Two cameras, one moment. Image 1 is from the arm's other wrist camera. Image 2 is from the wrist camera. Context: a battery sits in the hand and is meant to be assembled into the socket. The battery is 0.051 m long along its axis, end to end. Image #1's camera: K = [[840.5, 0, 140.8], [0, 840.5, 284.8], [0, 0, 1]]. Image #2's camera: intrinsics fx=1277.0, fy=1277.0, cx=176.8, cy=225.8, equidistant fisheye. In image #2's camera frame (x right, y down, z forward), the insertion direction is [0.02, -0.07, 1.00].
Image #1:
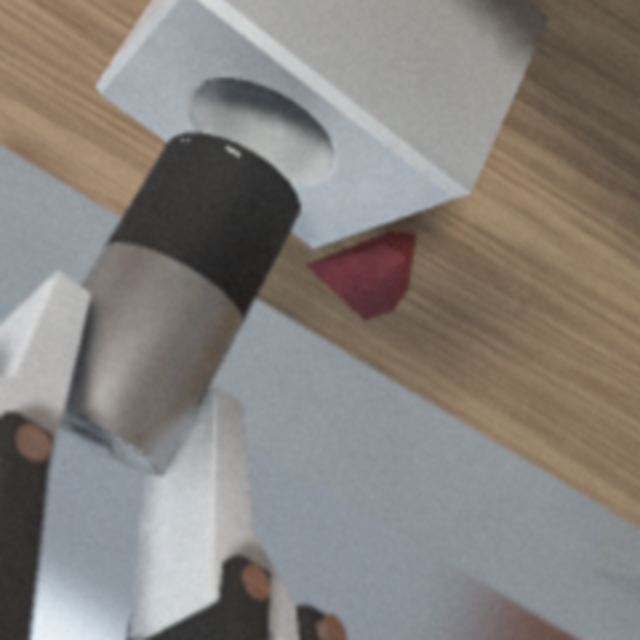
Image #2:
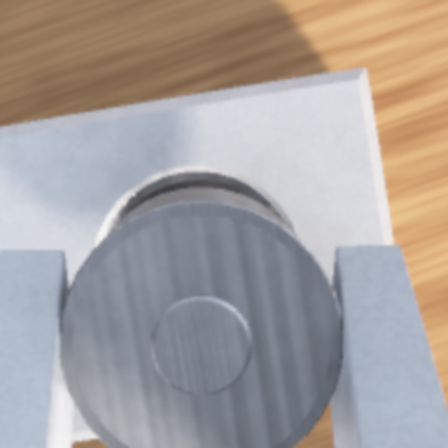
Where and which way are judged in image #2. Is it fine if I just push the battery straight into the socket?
Yes. It's lined up and straight, so guide it straight in.
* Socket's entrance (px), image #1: x=259, y=135
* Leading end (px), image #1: x=232, y=180
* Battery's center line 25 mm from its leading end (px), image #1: x=164, y=301
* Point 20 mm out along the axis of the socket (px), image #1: x=208, y=226
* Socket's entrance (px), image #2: x=197, y=271
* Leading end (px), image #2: x=200, y=280
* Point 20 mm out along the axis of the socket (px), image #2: x=197, y=289
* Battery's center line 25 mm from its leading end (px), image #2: x=200, y=306
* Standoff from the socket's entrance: 10 mm
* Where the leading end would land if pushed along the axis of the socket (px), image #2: x=200, y=271
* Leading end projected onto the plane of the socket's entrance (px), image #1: x=258, y=134
